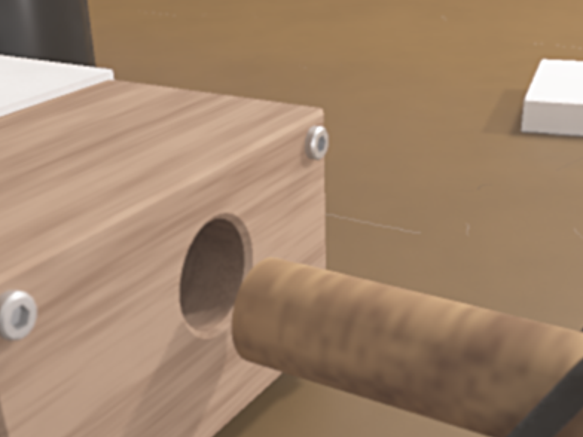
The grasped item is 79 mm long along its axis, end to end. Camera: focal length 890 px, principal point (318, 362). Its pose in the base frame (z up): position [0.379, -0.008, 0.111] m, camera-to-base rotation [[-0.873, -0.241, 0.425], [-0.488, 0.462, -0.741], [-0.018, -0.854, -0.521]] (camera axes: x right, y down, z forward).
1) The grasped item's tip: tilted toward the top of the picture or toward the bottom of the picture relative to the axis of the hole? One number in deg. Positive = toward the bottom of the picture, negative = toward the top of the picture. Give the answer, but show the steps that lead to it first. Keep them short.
Tip at (263, 310)
50 mm back along its center line: (524, 382)
If it were straight, that would be at (528, 377)
The difference has a component of 5.7 px toward the bottom of the picture
At about 6.29 px/mm, that's 5.7 / 6.29 = 0.9 mm
Its rear end leans asin(0.9 / 50) = 1° that way, so its tip points toward the top of the picture
Answer: -1

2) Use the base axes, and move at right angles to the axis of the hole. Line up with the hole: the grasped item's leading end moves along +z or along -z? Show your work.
Move toward the bottom of the picture ≈ -4.0 mm, along [0.00, 0.52, -0.85]
Move to the far side ≈ -4.4 mm, along [0.00, -0.85, -0.52]
z: -4.0 × -0.85 + -4.4 × -0.52 = 5.7 mm
Answer: +z

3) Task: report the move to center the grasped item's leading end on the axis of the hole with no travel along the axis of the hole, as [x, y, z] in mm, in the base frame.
[0.0, 1.7, 5.7]

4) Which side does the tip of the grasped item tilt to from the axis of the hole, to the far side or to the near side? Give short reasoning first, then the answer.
Tip at (263, 310)
50 mm back along its center line: (524, 382)
If it were straight, that would be at (528, 377)
The difference has a component of 2.4 px to the near side
At about 1.36 px/mm, that's 2.4 / 1.36 = 1.8 mm
Its rear end leans asin(1.8 / 50) = 2° that way, so its tip points to the far side
Answer: Far side

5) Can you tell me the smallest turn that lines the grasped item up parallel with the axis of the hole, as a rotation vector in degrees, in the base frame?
[0, 0, 2]

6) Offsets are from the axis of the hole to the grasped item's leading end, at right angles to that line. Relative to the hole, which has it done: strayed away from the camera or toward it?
away

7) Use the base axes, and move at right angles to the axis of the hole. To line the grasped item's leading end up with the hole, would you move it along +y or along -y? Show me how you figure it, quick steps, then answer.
Move toward the bottom of the picture ≈ -4.0 mm, along [0.00, 0.52, -0.85]
Move to the far side ≈ -4.4 mm, along [0.00, -0.85, -0.52]
y: -4.0 × 0.52 + -4.4 × -0.85 = 1.7 mm
Answer: +y

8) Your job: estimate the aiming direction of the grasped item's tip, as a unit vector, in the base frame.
[1.00, -0.04, 0.00]

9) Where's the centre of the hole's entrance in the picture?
(218, 276)

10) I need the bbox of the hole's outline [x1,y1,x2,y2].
[183, 219, 249, 332]

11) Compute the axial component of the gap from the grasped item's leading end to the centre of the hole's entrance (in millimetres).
8.3

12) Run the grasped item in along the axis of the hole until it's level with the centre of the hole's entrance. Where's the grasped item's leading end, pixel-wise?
(225, 300)
